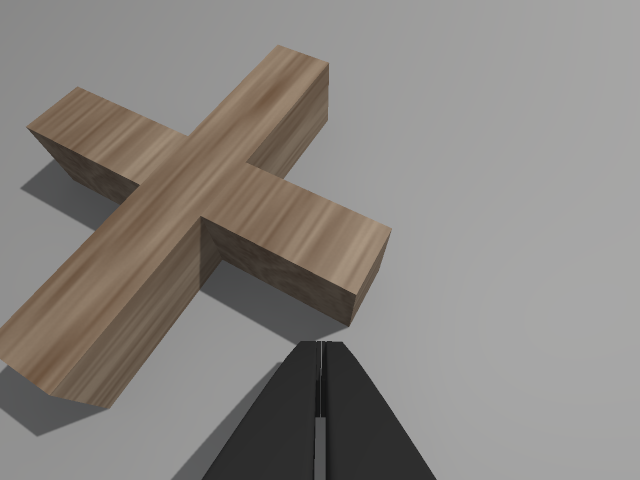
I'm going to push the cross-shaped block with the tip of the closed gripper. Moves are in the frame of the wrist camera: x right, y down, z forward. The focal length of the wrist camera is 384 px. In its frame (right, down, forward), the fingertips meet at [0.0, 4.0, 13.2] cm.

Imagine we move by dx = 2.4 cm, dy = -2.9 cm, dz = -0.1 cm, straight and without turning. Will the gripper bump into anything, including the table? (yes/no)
yes
